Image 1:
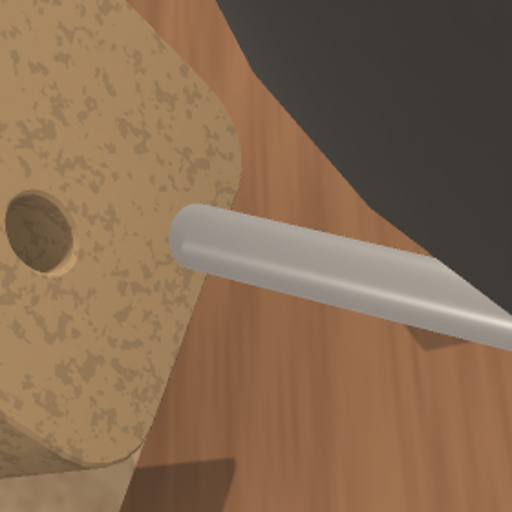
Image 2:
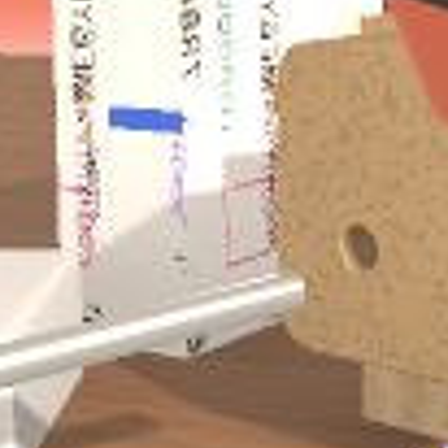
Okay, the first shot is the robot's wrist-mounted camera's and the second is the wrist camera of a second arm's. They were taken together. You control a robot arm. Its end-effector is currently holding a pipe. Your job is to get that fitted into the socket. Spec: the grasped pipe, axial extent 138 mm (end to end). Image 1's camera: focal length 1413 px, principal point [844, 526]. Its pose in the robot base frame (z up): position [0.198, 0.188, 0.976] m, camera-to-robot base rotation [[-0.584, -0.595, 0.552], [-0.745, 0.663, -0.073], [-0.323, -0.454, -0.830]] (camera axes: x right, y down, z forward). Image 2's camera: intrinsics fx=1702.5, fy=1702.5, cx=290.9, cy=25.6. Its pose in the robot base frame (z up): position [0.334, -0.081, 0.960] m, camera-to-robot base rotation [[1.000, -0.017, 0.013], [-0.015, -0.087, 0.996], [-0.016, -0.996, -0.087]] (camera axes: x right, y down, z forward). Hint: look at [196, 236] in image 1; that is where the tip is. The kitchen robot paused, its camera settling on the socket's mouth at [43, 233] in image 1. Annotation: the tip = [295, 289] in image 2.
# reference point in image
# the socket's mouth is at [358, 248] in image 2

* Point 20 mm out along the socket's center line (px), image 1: [192, 206]
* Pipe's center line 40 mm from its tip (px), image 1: [504, 311]
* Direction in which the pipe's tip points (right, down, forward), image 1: [-0.89, -0.25, 0.37]
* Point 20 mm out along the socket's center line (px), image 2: [282, 268]
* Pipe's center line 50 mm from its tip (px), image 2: [22, 360]
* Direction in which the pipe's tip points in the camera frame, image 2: [0.87, -0.15, 0.47]
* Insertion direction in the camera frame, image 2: [0.68, -0.07, 0.73]
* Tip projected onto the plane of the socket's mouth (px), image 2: [358, 272]
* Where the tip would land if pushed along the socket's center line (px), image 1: [74, 257]
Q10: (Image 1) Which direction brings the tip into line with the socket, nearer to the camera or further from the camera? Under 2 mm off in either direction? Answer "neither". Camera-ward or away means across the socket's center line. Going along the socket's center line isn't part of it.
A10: Nearer
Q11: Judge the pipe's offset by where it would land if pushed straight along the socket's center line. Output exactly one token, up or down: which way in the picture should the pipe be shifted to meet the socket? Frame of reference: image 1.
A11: up
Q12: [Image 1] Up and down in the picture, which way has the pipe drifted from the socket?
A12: Down
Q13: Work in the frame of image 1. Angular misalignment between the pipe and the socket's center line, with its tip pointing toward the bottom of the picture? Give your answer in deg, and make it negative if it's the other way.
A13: -17
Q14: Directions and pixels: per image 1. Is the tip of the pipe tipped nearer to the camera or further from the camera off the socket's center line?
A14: Further
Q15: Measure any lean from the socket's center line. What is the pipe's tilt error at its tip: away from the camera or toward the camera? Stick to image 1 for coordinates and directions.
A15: The tip is off by 9° away from the camera.
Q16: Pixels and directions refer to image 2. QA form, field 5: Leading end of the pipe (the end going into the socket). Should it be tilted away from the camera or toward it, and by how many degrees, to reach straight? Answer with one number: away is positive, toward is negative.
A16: 19°
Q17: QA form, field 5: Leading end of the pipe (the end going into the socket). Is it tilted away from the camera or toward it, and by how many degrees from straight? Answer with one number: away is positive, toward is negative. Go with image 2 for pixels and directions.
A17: -19°
